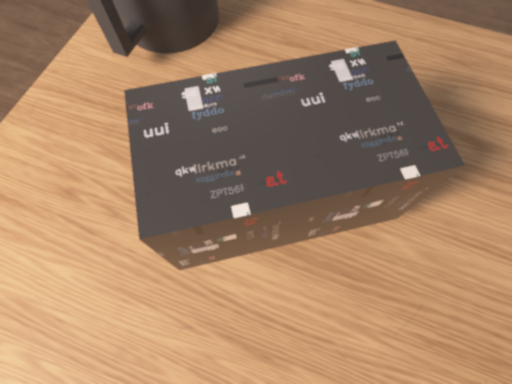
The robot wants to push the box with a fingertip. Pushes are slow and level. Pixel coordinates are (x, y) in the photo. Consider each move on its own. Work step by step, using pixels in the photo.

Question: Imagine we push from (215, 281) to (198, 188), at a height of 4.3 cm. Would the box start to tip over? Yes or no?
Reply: Center of mass: (279, 163)
The push is 4.3 cm up, and the edge of the base is 4.4 cm past the center of mass.
Tipping takes table friction over about 1.0, and most tables have less.
Answer: No

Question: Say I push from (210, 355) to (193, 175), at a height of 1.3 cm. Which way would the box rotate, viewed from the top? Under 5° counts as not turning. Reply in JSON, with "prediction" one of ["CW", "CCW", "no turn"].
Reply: Center of mass: (279, 163)
Looking along the push, its line passes 5.2 cm left of the center of mass.
Pushing on the left turns it clockwise.
Answer: {"prediction": "CW"}
